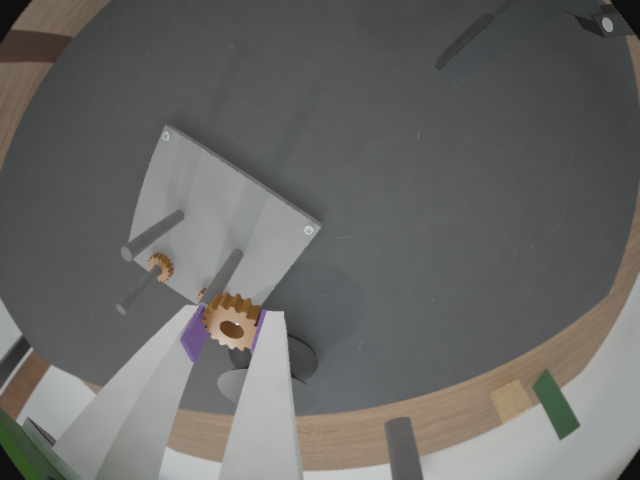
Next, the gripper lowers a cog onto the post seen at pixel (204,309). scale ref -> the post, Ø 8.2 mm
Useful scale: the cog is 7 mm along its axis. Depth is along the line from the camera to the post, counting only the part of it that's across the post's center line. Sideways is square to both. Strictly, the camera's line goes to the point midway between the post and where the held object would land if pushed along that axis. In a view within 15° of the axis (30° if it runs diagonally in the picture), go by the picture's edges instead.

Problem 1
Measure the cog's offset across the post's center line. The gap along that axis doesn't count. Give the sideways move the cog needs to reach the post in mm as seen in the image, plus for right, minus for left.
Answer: -13.6 mm

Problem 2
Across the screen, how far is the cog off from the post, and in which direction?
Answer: 13.6 mm to the right

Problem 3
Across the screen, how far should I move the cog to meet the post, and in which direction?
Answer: 13.6 mm to the left

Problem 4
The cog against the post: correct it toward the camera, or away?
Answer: away

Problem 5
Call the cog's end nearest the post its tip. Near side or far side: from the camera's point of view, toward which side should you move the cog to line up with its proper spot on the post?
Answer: Far side
